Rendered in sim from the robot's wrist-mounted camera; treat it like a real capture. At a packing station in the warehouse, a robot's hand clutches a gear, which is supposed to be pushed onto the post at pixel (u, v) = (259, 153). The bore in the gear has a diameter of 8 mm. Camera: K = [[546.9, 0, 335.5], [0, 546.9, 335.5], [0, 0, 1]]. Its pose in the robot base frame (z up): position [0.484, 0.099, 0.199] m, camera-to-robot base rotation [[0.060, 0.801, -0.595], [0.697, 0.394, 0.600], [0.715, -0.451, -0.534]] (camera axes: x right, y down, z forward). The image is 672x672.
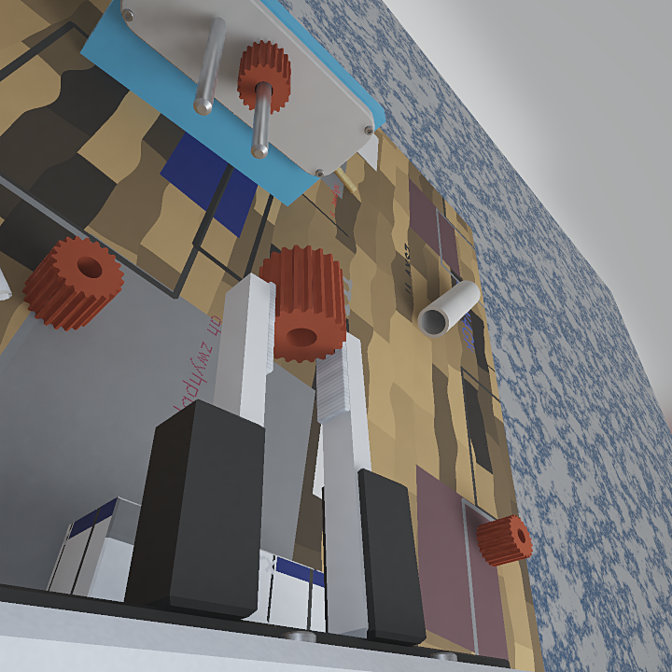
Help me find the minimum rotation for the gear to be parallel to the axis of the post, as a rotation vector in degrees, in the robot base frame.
[0, -1, -1]
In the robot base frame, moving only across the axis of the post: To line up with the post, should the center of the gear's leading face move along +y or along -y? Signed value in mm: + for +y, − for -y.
-2
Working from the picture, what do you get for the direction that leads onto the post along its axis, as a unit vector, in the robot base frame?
[-1.00, 0.03, 0.00]
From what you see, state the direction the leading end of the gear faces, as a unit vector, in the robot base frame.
[-1.00, 0.01, 0.01]
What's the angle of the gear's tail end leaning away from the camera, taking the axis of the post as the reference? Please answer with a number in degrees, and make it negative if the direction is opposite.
1.0
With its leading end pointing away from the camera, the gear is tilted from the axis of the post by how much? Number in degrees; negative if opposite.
-1.0
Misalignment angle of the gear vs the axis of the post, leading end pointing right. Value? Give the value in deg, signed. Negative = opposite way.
-0.2
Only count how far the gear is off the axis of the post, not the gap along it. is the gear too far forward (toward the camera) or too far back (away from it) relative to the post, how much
too far forward, 15 mm
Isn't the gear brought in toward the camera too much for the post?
Yes
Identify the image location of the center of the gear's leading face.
(300, 275)
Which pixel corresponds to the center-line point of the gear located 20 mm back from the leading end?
(301, 332)
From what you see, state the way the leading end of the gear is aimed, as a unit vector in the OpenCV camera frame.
[-0.04, -0.80, 0.60]
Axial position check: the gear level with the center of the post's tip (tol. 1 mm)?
no
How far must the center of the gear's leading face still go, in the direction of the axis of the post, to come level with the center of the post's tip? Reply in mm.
78 mm
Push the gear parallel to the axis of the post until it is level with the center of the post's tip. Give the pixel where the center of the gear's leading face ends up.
(300, 121)
